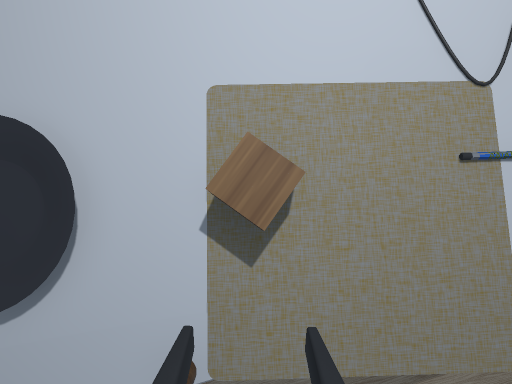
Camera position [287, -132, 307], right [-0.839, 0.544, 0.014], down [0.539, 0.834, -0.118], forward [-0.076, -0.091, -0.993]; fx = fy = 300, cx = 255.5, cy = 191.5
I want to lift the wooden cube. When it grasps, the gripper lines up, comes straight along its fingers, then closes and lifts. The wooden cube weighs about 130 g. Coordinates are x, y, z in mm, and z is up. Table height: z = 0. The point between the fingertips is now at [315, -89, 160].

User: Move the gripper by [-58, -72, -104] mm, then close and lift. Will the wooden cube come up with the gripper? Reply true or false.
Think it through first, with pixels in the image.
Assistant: Open fingertips: [231, 178] and [292, 179]
Their height above the table: 56 mm
Way in: a finger hits the wooden cube at [294, 188].
Answer: false

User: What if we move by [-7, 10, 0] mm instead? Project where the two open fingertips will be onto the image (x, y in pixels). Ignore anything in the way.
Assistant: [218, 347] and [330, 348]

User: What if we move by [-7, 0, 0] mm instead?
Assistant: [205, 329] and [317, 330]
